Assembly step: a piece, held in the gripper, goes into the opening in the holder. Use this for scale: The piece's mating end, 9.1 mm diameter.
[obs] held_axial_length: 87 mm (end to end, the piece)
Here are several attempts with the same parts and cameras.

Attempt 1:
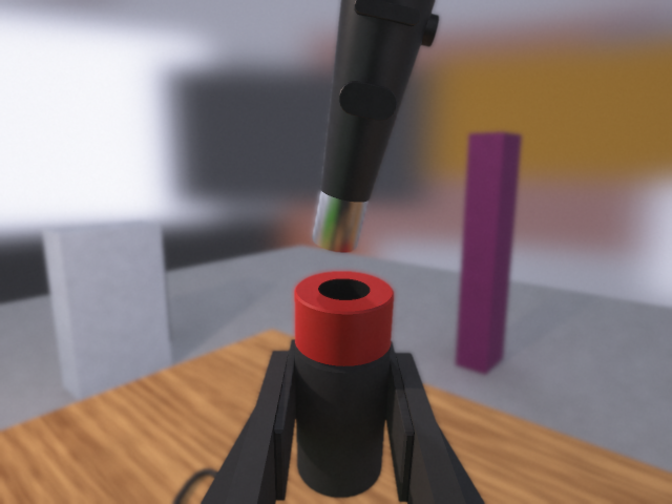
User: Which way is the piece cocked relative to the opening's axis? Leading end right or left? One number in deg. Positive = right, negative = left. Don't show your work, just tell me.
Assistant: -10

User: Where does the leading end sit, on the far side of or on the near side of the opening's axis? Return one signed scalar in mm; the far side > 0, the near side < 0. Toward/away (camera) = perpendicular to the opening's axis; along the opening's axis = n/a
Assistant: 1
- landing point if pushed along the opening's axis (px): x=333, y=286

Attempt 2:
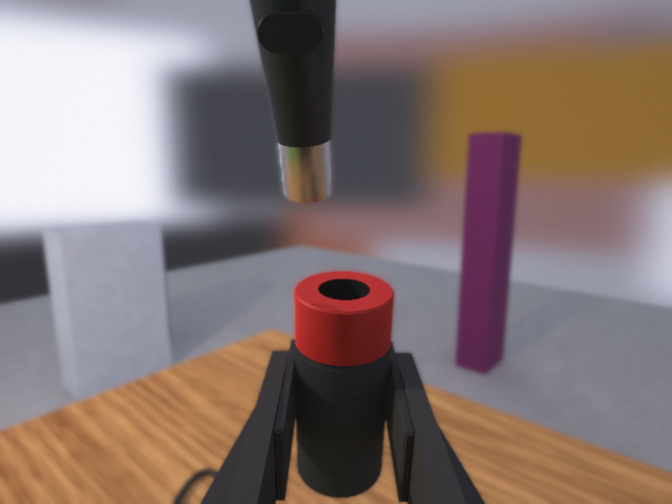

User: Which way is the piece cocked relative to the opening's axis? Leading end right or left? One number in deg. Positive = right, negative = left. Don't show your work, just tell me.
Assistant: 3

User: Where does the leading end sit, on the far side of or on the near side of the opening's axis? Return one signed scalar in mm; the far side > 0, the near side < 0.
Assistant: 0
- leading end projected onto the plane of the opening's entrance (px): x=308, y=287

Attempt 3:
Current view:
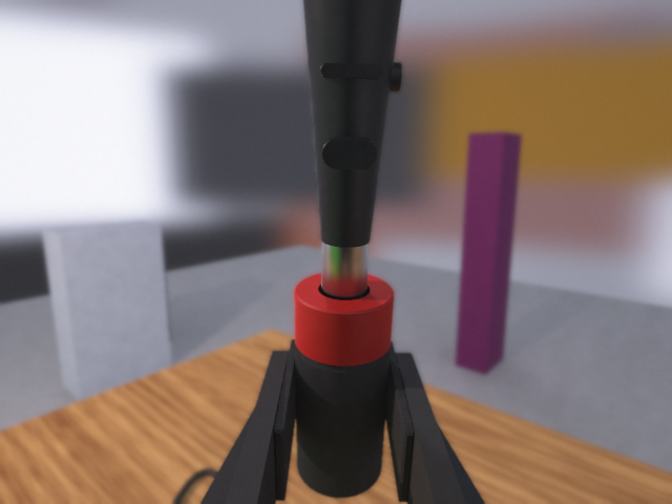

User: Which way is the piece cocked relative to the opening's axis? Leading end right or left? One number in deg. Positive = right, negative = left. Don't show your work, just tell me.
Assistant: 0

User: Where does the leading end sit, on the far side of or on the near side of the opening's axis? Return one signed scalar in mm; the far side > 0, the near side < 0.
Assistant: 0
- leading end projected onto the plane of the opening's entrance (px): x=344, y=288

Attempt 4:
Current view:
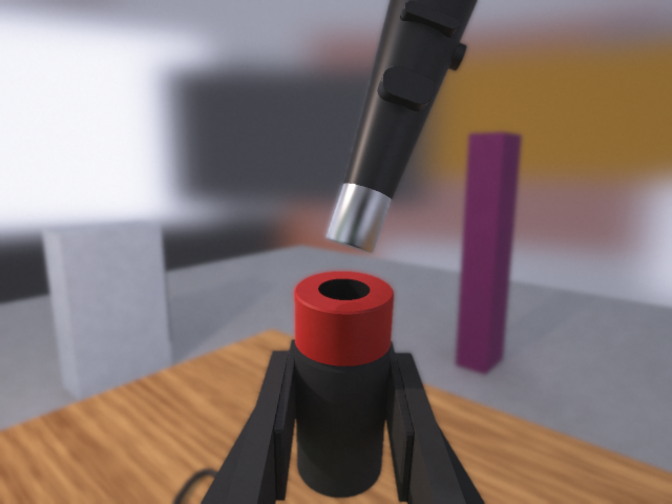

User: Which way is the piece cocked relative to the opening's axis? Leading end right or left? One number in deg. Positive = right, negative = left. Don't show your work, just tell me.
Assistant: -17

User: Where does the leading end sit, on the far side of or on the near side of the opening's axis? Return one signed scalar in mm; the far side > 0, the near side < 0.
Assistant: -5
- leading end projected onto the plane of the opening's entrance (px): x=347, y=299

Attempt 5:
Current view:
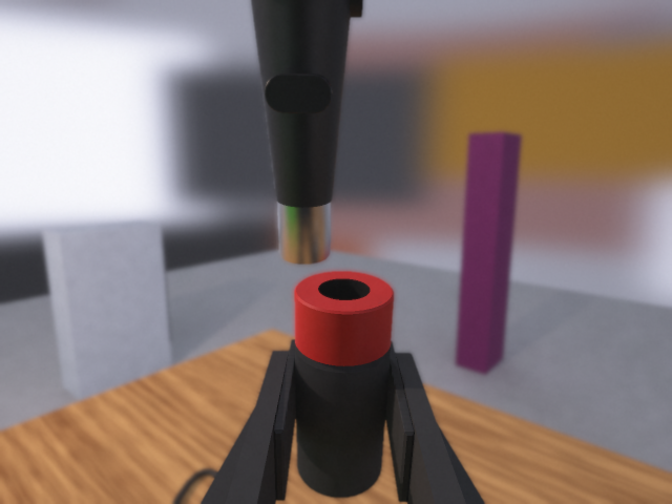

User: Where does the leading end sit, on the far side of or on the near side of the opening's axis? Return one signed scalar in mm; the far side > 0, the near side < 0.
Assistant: -7
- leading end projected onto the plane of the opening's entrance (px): x=305, y=304

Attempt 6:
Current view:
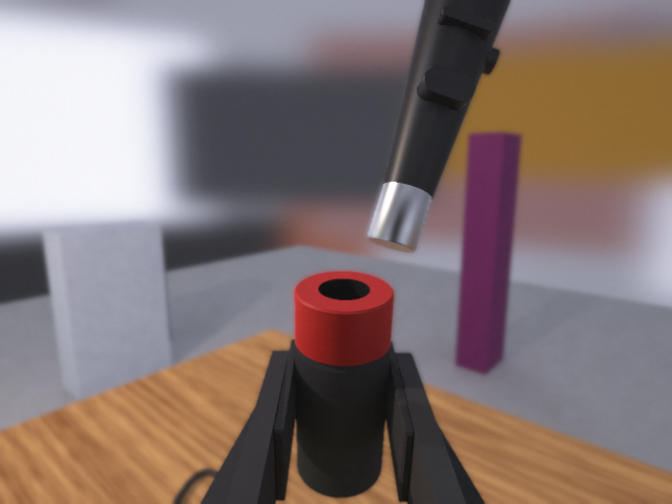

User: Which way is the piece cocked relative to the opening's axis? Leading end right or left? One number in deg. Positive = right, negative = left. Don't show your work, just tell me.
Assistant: -15

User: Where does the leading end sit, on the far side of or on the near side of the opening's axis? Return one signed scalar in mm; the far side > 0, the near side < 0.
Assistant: -5
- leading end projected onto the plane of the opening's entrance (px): x=386, y=302

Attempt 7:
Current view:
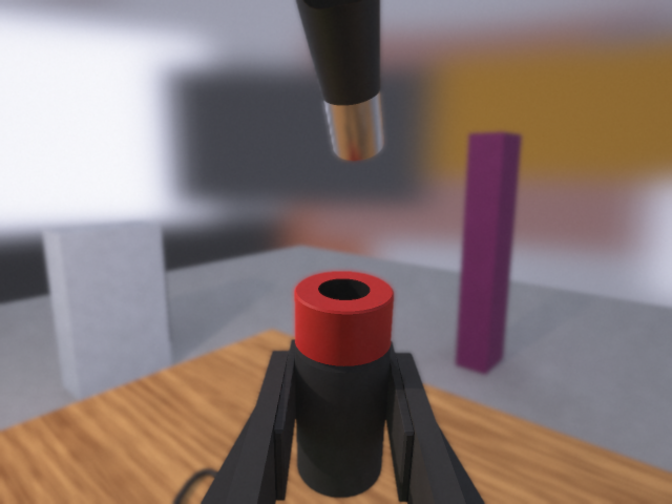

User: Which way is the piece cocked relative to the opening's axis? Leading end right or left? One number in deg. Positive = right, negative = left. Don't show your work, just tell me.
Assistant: 9

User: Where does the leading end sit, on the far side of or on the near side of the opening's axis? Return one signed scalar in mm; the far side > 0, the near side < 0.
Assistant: -1
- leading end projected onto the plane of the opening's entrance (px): x=353, y=291

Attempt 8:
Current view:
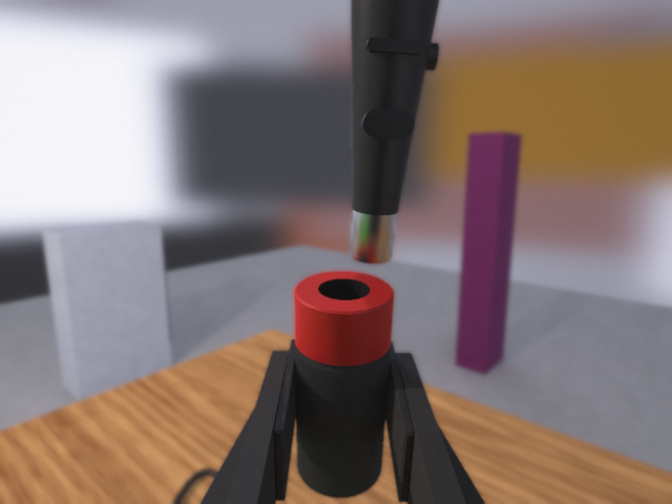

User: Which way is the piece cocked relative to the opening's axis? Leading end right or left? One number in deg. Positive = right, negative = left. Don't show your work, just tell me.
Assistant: -2

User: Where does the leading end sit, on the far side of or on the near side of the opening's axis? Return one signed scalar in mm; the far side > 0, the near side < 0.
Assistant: 7
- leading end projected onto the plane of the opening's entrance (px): x=369, y=276
